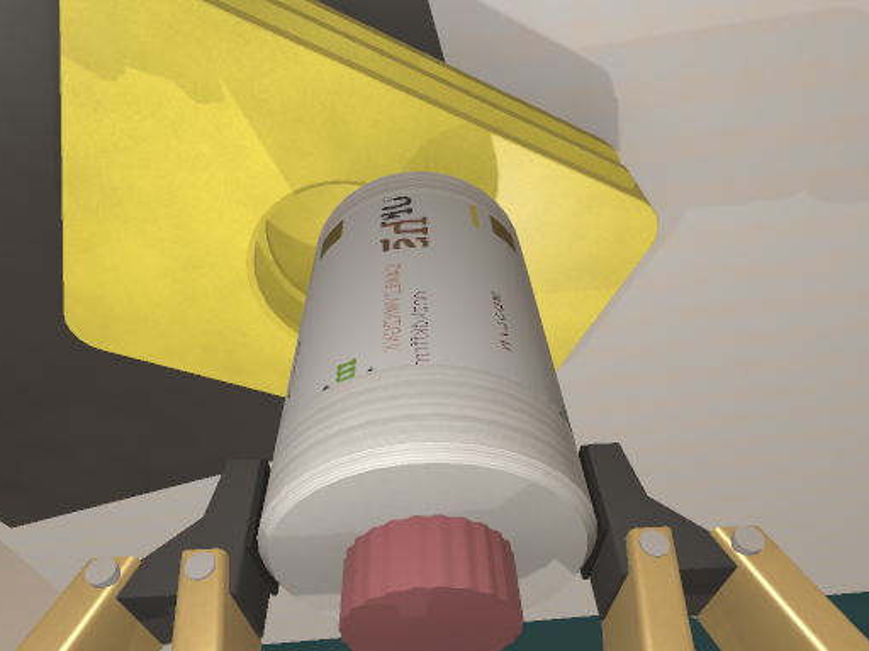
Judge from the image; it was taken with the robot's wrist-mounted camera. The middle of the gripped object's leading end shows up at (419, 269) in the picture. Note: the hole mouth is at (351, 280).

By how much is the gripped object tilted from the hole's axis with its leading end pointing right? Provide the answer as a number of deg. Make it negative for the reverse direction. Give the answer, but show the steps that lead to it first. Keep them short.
Leading end at (419, 269)
50 mm back along its center line: (423, 389)
If it were straight, that would be at (424, 389)
The difference has a component of 1.6 px left
At about 4.44 px/mm, that's 1.6 / 4.44 = 0.4 mm
Its rear end leans asin(0.4 / 50) = 0° that way
So: 0

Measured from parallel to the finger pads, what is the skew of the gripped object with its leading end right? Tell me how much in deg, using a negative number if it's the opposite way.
0

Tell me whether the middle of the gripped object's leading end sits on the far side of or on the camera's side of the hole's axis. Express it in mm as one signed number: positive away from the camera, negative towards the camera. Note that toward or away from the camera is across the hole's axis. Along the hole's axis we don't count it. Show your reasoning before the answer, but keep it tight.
Leading end at (419, 269), hole at (351, 280)
Gap along the axis ≈ 24.7 mm
Pushed straight in, it lands at (417, 227)
Its miss has a component of 56.5 px towards the camera
Scale that way ≈ 2.75 px/mm
Offset = 56.5 / 2.75 = 20.5 mm
So: -20.5

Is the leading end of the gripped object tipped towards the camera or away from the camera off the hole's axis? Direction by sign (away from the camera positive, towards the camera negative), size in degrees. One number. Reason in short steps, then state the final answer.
Leading end at (419, 269)
50 mm back along its center line: (423, 389)
If it were straight, that would be at (424, 389)
The difference has a component of 0.1 px away from the camera
At about 3.26 px/mm, that's 0.1 / 3.26 = 0.0 mm
Its rear end leans asin(0.0 / 50) = 0° that way
So: 0
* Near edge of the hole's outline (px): (350, 187)
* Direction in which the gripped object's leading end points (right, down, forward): [-0.04, -0.71, 0.70]
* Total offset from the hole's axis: 29.2 mm
